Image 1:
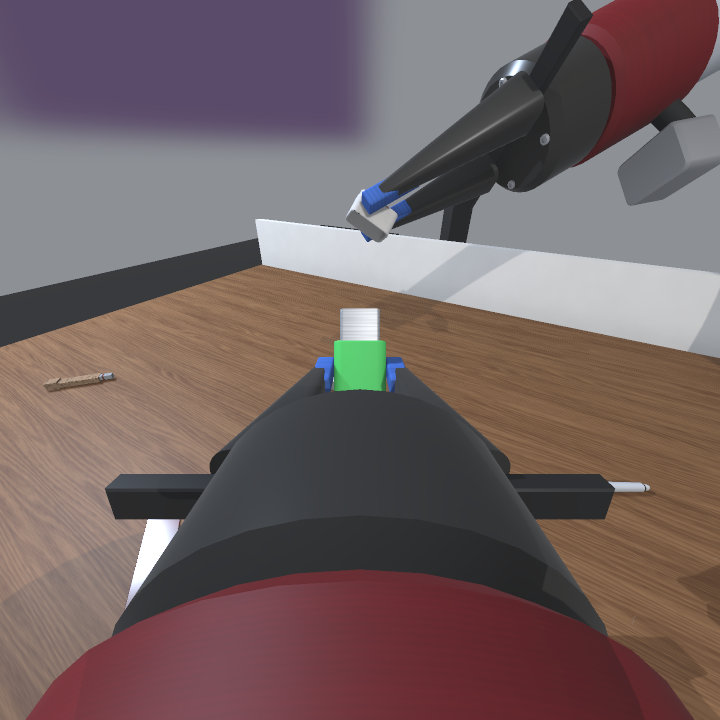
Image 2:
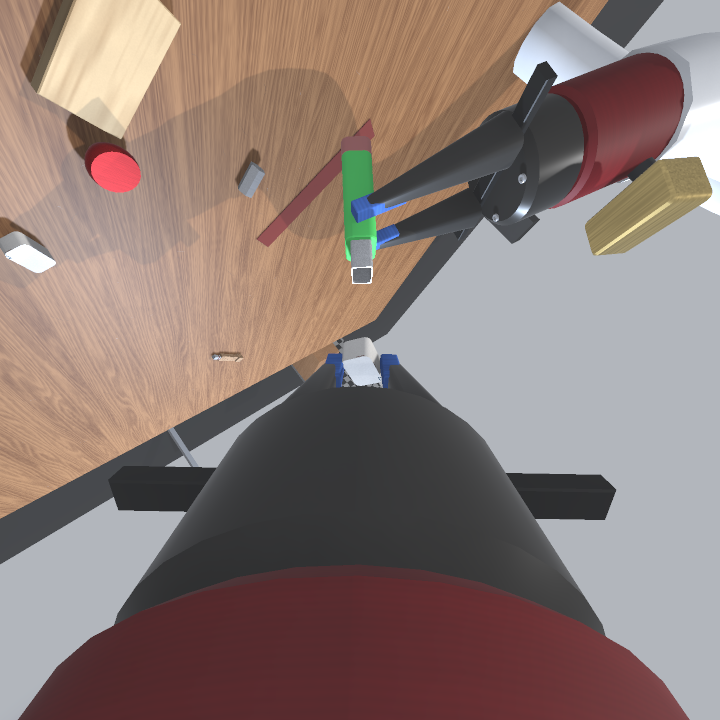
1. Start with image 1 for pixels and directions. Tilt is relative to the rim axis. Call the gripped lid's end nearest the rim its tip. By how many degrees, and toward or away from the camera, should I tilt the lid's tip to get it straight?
4 degrees, away from the camera.
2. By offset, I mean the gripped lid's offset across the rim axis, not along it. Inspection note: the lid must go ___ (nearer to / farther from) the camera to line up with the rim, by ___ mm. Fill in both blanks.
Nearer to, 1.9 mm
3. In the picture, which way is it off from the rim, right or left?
right
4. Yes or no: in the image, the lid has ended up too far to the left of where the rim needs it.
No
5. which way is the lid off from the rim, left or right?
right
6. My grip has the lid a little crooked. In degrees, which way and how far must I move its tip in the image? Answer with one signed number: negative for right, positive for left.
-26°
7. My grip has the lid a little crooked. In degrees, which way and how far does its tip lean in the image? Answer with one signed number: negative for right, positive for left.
26°
